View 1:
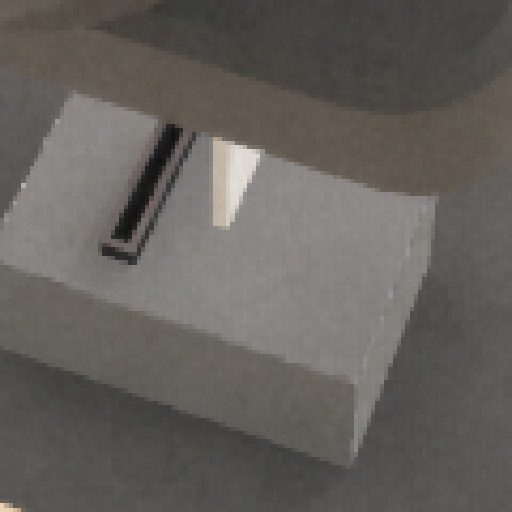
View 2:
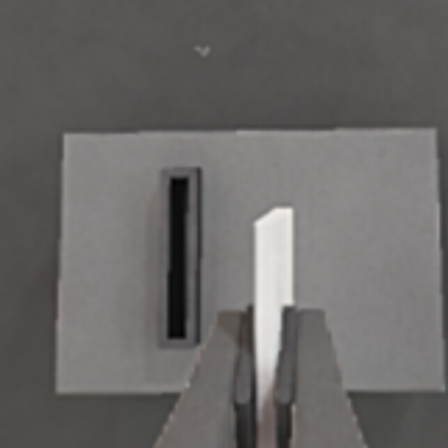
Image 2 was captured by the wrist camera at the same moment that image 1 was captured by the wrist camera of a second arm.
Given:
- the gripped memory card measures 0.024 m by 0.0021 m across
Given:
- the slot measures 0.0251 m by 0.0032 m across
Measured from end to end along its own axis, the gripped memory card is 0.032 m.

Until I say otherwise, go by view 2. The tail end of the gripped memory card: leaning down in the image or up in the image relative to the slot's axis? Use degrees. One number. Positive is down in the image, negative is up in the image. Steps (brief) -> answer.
Leading end at (285, 298)
30 mm back along its center line: (267, 344)
If it were straight, that would be at (261, 338)
The difference has a component of 6.6 px down in the image
At about 10.45 px/mm, that's 6.6 / 10.45 = 0.6 mm
Its tail end leans asin(0.6 / 30) = 1° that way, so its leading end points up in the image
=> 1
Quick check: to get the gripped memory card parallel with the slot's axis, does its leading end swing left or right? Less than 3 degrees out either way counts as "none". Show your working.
Leading end at (285, 298)
30 mm back along its center line: (267, 344)
If it were straight, that would be at (261, 338)
The difference has a component of 5.7 px right
At about 10.06 px/mm, that's 5.7 / 10.06 = 0.6 mm
Its tail end leans asin(0.6 / 30) = 1° that way, so its leading end points left
=> none
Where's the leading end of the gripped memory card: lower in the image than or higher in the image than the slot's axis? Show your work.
Leading end at (285, 298), slot at (177, 256)
Gap along the axis ≈ 18.4 mm
Pushed straight in, it lands at (294, 283)
Its miss has a component of 26.1 px down in the image
Scale that way ≈ 6.52 px/mm
Offset = 26.1 / 6.52 = 4.0 mm
=> Lower
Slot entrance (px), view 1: (149, 179)
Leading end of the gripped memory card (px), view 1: (249, 164)
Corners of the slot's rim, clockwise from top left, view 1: (169, 117), (187, 122), (128, 243), (110, 237)
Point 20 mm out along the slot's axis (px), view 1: (145, 102)
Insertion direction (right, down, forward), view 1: [0.07, 0.65, 0.76]
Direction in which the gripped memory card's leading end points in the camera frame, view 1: [0.06, 0.62, 0.78]
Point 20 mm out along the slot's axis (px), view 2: (147, 268)
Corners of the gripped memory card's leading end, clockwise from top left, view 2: (276, 208), (292, 208), (293, 391), (277, 391)
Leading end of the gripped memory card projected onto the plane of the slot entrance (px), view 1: (249, 234)
